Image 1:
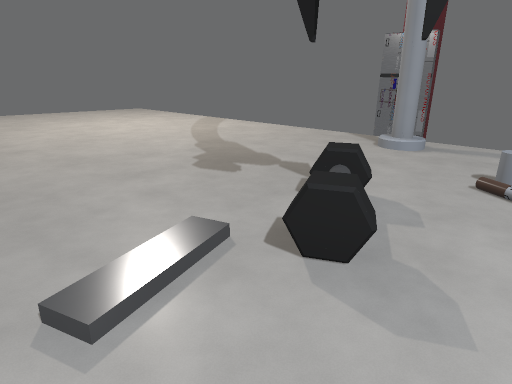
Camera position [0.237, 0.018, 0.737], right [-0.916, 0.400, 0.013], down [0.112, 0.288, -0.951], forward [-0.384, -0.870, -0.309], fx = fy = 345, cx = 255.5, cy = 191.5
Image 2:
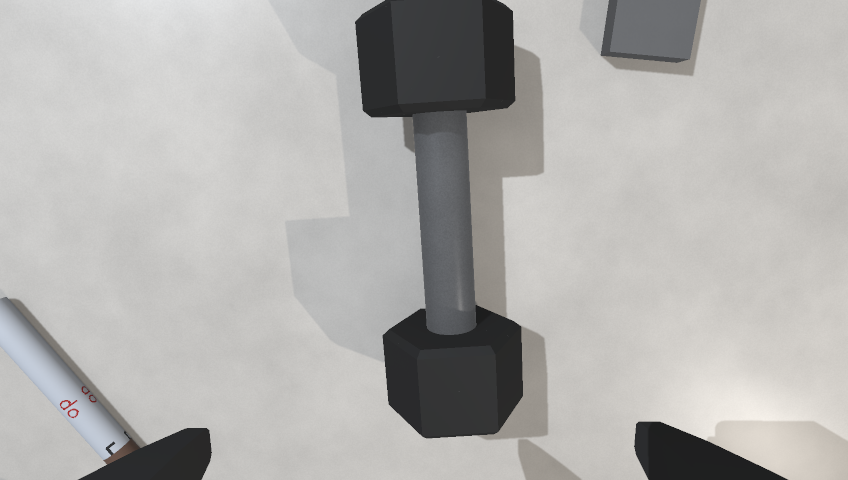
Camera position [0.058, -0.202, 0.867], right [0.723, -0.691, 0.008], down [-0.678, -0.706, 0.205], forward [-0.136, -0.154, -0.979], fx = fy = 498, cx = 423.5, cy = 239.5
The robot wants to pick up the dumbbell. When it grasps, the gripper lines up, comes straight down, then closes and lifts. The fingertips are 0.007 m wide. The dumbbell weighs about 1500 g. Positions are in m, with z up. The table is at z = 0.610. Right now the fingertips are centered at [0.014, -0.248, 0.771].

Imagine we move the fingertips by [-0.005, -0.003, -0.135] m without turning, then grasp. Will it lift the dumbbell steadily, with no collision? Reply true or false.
false
